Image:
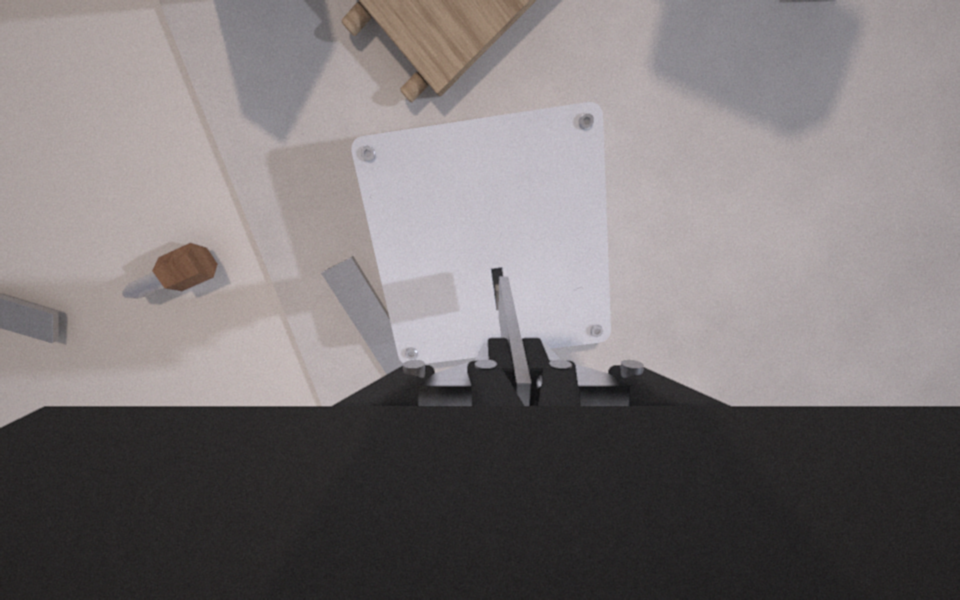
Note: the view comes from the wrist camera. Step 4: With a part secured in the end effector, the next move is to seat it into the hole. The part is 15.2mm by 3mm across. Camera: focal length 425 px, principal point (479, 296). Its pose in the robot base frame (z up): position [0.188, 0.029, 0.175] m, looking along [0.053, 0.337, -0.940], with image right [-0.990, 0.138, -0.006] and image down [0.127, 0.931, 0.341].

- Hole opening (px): (499, 289)
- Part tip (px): (503, 296)
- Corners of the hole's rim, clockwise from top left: (490, 268), (502, 267), (507, 309), (496, 310)
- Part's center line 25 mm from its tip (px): (509, 335)
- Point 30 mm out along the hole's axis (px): (502, 321)
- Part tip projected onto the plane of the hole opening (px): (501, 285)
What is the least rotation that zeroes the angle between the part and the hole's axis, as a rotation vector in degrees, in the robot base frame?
[6, 1, 0]
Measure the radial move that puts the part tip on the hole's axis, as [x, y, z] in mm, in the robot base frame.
[1.1, 1.4, 0.0]
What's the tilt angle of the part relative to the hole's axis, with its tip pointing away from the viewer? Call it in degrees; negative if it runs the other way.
-6
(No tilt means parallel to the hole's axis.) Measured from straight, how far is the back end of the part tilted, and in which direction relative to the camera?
6°, away from the camera
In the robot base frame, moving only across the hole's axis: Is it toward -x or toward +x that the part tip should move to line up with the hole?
+x
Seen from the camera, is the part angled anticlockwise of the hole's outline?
No
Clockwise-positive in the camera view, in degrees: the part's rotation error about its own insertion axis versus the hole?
8°
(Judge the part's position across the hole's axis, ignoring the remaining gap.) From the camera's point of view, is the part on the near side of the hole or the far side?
The near side.
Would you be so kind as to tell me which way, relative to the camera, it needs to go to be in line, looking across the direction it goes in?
Away from the camera
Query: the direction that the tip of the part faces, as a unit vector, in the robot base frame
[0.02, -0.11, -0.99]
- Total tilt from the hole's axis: 6 deg
